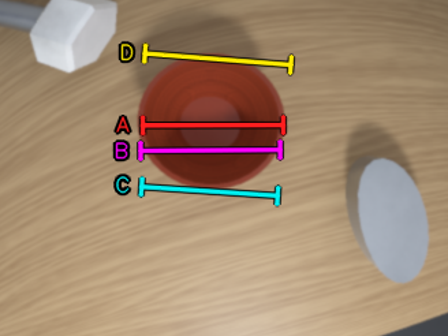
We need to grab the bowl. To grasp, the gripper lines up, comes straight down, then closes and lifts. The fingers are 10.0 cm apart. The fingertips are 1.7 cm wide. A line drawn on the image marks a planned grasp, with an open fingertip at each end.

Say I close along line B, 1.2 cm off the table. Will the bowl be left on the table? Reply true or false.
false
